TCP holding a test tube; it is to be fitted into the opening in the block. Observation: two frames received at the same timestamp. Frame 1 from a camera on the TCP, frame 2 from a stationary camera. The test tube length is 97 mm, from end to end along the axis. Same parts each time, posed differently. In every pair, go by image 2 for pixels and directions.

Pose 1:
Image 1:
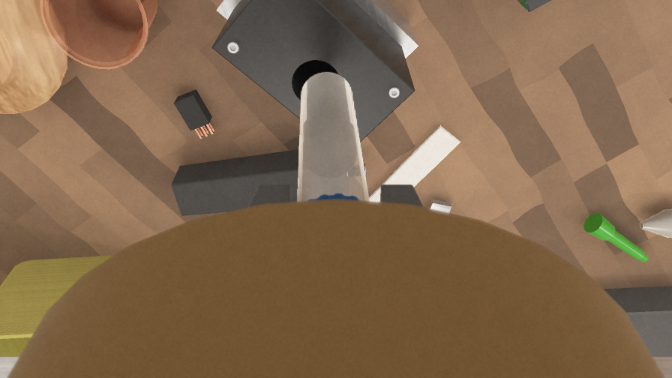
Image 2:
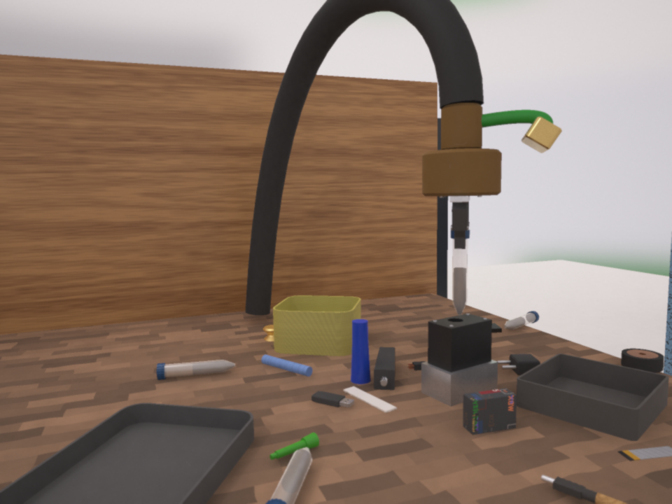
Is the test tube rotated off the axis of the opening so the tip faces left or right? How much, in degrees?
0°
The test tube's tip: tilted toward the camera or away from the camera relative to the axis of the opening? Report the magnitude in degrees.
Away, 2°
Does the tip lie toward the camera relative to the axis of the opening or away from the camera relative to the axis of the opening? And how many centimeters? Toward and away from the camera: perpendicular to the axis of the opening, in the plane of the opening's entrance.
Toward, 0.4 cm

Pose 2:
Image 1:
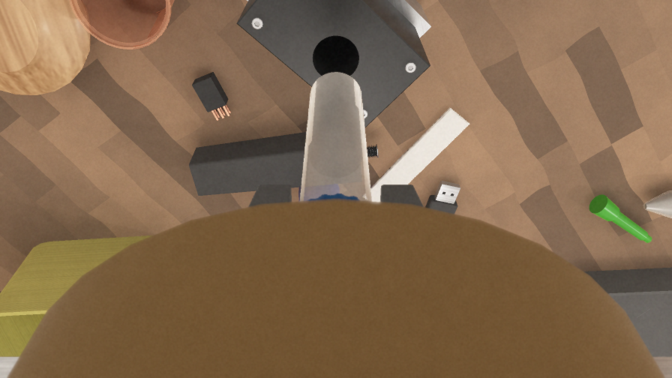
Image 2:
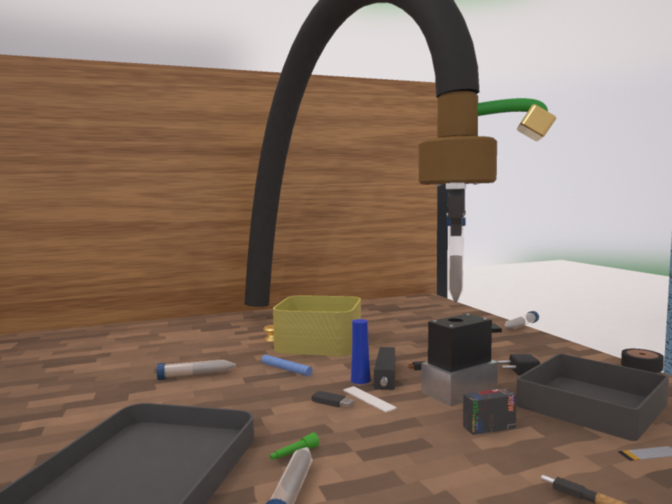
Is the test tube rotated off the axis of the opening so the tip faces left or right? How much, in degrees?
0°
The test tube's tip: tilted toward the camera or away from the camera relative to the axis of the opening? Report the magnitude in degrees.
0°
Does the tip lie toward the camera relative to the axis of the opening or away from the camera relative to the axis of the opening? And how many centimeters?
0.0 cm

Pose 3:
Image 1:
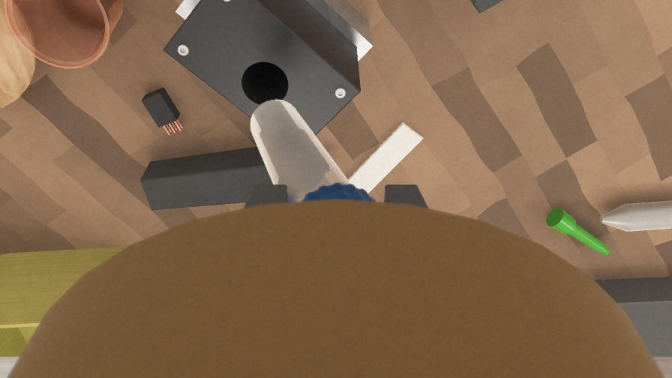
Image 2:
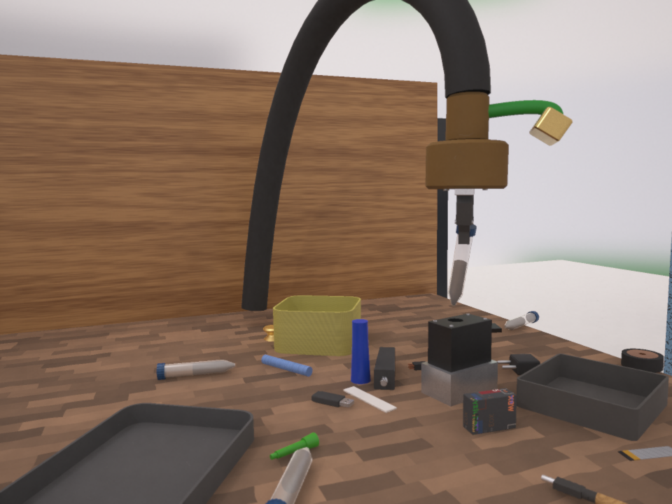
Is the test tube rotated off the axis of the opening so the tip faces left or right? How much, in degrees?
Left, 8°
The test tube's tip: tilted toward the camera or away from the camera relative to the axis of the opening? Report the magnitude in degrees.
Away, 16°
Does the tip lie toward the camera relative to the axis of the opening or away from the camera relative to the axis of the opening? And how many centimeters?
Toward, 0.3 cm

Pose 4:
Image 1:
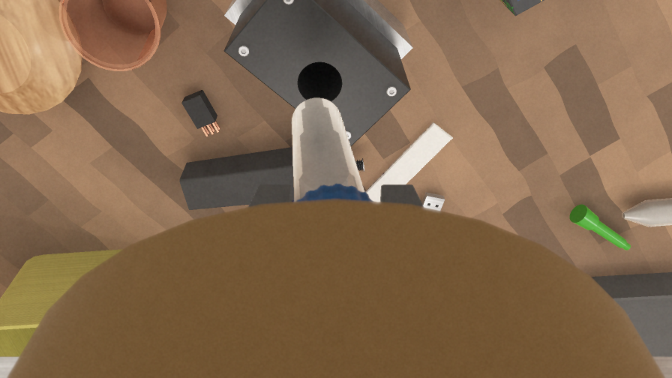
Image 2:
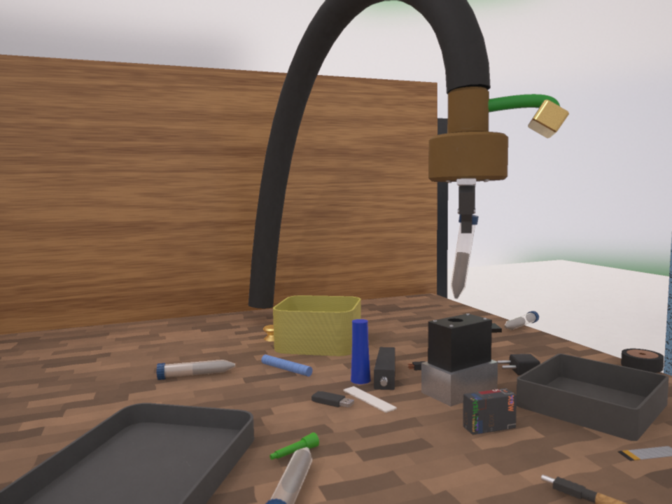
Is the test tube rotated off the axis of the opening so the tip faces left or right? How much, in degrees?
Left, 8°
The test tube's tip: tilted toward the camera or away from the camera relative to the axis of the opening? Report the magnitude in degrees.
Away, 4°
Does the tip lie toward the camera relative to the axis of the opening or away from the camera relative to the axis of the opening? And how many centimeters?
Away, 0.2 cm

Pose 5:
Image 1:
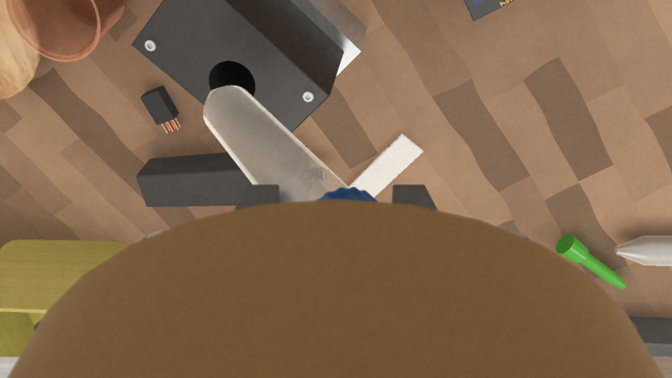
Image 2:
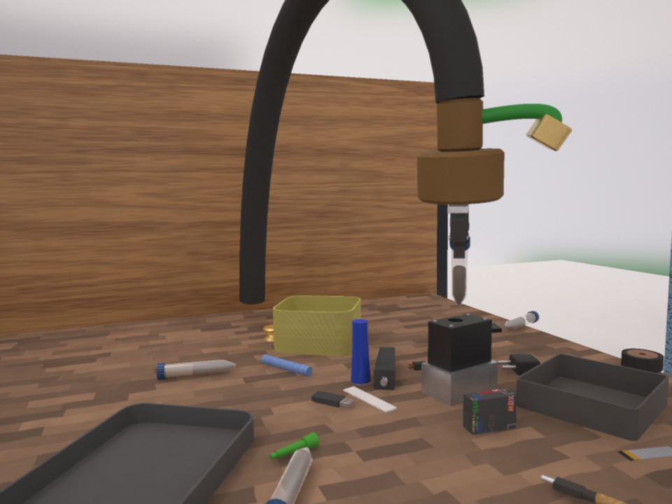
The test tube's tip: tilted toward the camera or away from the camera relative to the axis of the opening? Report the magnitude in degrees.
Away, 35°
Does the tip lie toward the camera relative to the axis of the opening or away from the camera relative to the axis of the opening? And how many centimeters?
0.0 cm
